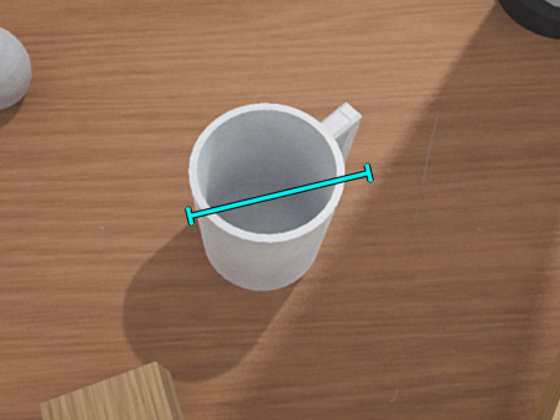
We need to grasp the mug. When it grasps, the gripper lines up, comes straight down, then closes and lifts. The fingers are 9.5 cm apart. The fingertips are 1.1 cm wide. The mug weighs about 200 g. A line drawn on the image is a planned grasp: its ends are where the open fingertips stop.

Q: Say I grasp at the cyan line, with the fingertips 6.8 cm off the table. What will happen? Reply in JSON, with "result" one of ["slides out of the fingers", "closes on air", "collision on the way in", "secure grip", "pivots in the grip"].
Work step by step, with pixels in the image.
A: Open fingertips: (189, 216) and (368, 172)
Way in: clear.
The fingers overlap it by 2.0 cm from their tips.
Width at the pads: 7.2 cm
Once gripped, the pads press on it head-on.
Weight: about 200 g
Center of mass: (271, 202), 1.4 cm horizontally from the middle of where it's gripped
The pads can hold that.
Answer: {"result": "secure grip"}
